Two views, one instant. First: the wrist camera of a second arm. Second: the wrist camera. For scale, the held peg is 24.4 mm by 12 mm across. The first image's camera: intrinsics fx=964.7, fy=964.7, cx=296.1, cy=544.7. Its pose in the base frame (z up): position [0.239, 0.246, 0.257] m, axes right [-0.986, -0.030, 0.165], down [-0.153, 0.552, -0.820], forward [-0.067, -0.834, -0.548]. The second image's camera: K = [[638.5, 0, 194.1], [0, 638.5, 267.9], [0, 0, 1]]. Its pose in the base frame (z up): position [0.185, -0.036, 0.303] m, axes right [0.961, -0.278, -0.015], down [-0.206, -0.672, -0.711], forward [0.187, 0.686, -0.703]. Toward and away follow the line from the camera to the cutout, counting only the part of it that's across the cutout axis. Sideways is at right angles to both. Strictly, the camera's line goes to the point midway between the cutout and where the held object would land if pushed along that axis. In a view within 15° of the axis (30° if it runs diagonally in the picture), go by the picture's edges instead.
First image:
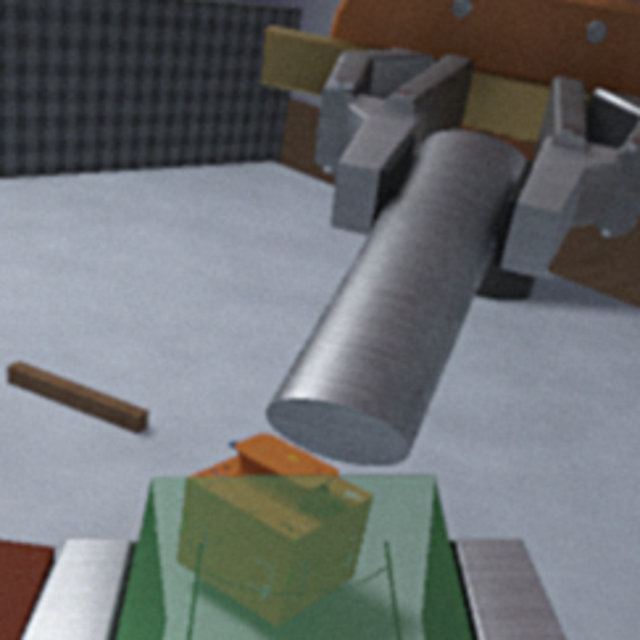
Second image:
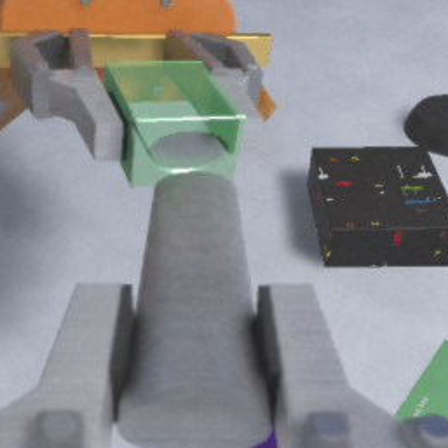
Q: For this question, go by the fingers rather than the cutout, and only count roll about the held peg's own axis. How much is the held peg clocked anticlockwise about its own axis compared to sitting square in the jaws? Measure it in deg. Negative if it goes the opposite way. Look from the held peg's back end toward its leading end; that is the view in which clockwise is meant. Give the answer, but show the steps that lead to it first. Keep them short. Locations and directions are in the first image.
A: Across its leading end, its midline runs from (266, 413) to (408, 452)
Square in the fingers, that would run from (266, 413) to (408, 453)
So it's rolled about 0°
Final answer: 0

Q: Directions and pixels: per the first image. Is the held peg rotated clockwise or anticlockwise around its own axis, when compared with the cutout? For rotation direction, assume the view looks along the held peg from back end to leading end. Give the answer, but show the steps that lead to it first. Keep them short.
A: Across its leading end, its midline runs from (266, 413) to (408, 452)
Matched to the cutout, that would run from (266, 418) to (409, 447)
So it's rolled about 5° anticlockwise
Final answer: Anticlockwise

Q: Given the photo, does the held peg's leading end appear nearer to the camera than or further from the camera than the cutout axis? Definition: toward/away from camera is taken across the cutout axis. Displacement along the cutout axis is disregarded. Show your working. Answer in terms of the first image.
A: The first image: leading end at (336, 432), cutout at (293, 549)
The second image: leading end at (195, 190), cutout at (188, 152)
Let g be the gap along the axis, d the offset away from the first image's camera, and s the offset to the right in the first image
s ≈ 7.1 mm
In the first image it looks 18.6 mm out along the axis: 0.6 g - 0.8 d + 0.04 s = 18.6
In the second image it looks 10.4 mm out along the axis: 0.58 g + 0.65 d - 0.49 s = 10.4
Solving: g = 26.9 mm, d = -2.7 mm
Final answer: Nearer

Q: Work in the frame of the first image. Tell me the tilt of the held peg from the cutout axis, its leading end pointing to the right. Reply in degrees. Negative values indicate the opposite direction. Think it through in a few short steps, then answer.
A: Leading end at (336, 432)
50 mm back along its center line: (416, 272)
If it were straight, that would be at (327, 308)
The difference has a component of 88.5 px to the right
At about 5.09 px/mm, that's 88.5 / 5.09 = 17.4 mm
Its back end leans asin(17.4 / 50) = 20° that way, so its leading end points to the left
Final answer: -20

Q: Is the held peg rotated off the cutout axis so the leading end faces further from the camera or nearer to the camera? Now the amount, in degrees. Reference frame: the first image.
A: Further, 10°

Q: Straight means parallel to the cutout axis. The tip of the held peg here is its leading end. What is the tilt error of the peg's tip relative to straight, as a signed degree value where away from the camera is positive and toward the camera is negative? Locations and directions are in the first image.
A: +10°
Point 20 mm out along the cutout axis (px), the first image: (293, 472)
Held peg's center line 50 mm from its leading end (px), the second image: (195, 273)
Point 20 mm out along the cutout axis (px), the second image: (208, 185)
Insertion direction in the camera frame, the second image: [-0.32, -0.63, 0.71]
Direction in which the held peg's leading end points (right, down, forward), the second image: [0.00, -0.48, 0.88]
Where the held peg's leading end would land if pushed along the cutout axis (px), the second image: (169, 145)
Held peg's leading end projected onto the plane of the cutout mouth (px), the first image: (344, 531)
